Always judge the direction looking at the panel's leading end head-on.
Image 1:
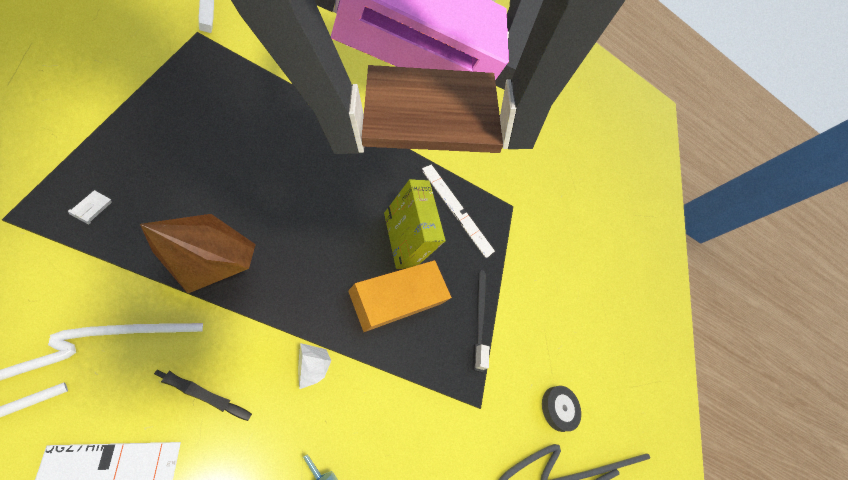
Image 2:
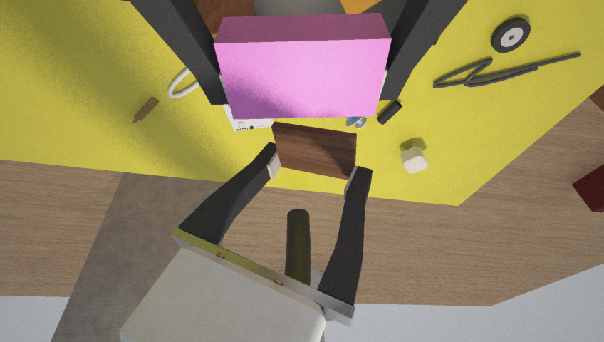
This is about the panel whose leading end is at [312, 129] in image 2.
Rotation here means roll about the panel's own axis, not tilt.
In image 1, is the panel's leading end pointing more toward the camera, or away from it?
away

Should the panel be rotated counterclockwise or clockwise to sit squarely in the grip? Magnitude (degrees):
clockwise, 6 degrees
